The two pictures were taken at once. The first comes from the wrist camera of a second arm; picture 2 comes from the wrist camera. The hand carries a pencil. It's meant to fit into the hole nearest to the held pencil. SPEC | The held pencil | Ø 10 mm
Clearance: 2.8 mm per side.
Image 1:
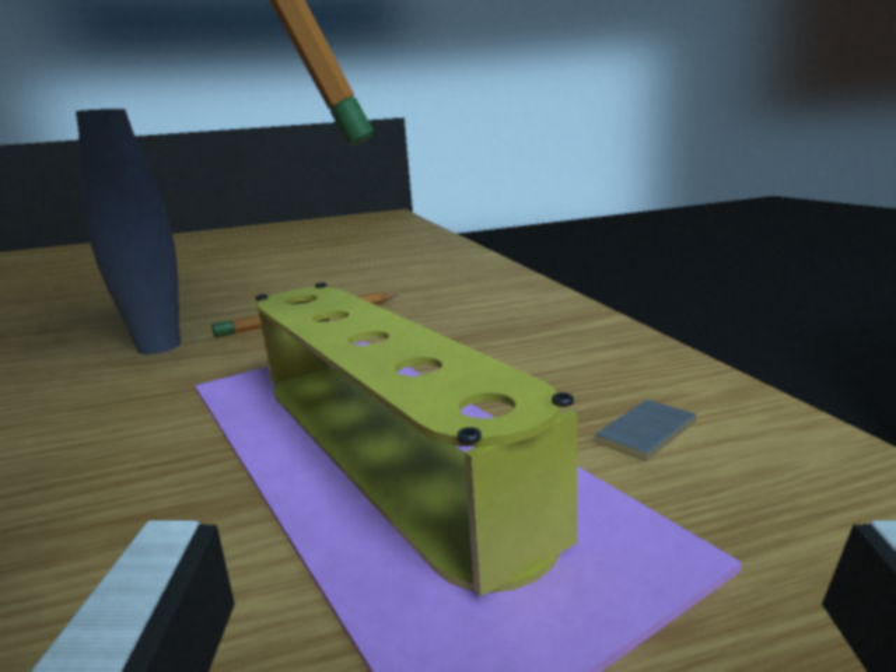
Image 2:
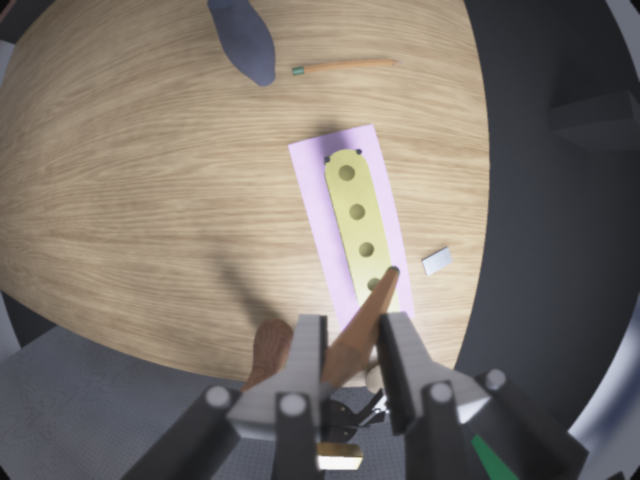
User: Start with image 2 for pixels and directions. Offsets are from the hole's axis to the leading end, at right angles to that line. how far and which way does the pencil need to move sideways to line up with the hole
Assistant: 5.9 mm left

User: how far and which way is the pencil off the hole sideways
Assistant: 5.9 mm right

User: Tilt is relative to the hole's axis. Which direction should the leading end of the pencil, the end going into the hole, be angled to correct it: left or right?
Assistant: left

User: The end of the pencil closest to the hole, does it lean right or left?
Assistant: It leans right.

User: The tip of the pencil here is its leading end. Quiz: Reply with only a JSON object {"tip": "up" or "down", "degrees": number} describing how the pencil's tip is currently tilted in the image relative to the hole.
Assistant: {"tip": "down", "degrees": 8}

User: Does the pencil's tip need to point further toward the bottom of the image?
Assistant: No
